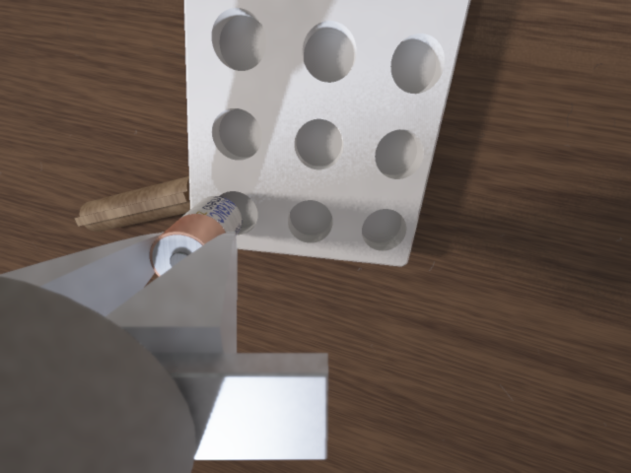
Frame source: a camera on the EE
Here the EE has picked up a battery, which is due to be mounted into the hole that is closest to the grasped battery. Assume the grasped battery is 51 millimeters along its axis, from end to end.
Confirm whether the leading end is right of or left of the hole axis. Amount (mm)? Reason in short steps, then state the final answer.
Leading end at (218, 218), hole at (235, 213)
Gap along the axis ≈ 11.5 mm
Pushed straight in, it lands at (224, 212)
Its miss has a component of 10.8 px left
Scale that way ≈ 1.73 px/mm
Offset = 10.8 / 1.73 = 6.2 mm
Final answer: left, 6.2 mm
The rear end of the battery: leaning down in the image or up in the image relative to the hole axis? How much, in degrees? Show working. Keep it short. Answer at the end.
Leading end at (218, 218)
30 mm back along its center line: (199, 241)
If it were straight, that would be at (198, 239)
The difference has a component of 2.3 px down in the image
At about 2.05 px/mm, that's 2.3 / 2.05 = 1.1 mm
Its rear end leans asin(1.1 / 30) = 2° that way, so its leading end points up in the image
Final answer: down, 2°
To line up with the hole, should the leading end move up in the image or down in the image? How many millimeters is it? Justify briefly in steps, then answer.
Leading end at (218, 218), hole at (235, 213)
Gap along the axis ≈ 11.5 mm
Pushed straight in, it lands at (224, 212)
Its miss has a component of 1.0 px up in the image
Scale that way ≈ 1.67 px/mm
Offset = 1.0 / 1.67 = 0.6 mm
Final answer: down, 0.6 mm
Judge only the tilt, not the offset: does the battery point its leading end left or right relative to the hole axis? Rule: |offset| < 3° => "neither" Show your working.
Leading end at (218, 218)
30 mm back along its center line: (199, 241)
If it were straight, that would be at (198, 239)
The difference has a component of 0.2 px right
At about 2.18 px/mm, that's 0.2 / 2.18 = 0.1 mm
Its rear end leans asin(0.1 / 30) = 0° that way
Final answer: neither
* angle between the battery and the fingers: 2°
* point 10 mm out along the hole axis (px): (230, 218)
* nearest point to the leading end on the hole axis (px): (229, 219)
